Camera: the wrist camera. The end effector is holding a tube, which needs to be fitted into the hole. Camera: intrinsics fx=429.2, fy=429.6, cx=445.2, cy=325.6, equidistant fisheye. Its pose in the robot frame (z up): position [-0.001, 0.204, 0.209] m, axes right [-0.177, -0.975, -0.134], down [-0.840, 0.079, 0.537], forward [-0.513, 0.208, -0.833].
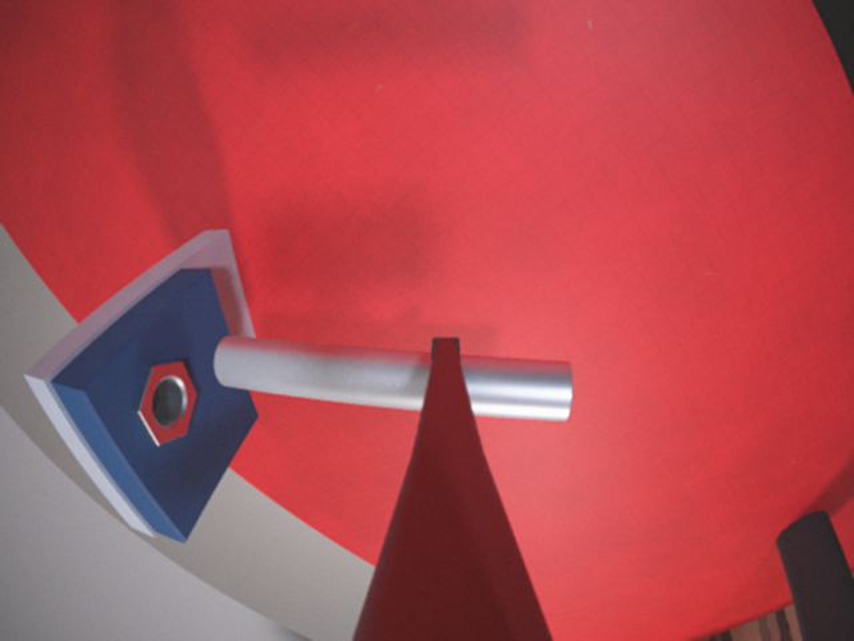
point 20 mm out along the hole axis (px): (203, 409)
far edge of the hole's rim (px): (184, 404)
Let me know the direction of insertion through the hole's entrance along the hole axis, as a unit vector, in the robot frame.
[0.16, 0.99, 0.00]
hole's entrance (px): (170, 402)
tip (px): (229, 360)
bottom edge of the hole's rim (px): (167, 426)
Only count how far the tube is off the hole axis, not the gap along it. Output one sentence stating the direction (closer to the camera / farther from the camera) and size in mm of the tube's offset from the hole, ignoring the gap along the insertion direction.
The tube is 5 mm closer to the camera.
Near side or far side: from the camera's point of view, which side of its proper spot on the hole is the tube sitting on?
Near side
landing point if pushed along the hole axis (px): (169, 353)
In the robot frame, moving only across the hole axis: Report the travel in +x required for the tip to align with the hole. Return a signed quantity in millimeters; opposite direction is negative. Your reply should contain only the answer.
-18
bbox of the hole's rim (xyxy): [154, 378, 184, 426]
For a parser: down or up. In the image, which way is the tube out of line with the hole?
up
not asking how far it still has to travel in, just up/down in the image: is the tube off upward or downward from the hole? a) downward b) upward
b
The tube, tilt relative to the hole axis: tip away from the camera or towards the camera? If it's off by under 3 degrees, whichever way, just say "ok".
ok
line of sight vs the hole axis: 47 degrees
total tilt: 0 degrees
